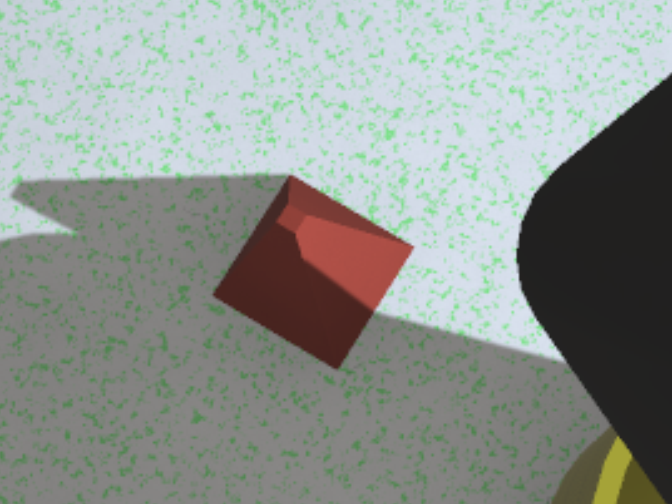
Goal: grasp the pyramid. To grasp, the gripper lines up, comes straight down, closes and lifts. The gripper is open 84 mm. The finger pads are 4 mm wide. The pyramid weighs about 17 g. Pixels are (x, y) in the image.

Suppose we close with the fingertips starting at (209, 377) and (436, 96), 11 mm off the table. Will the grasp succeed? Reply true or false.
true
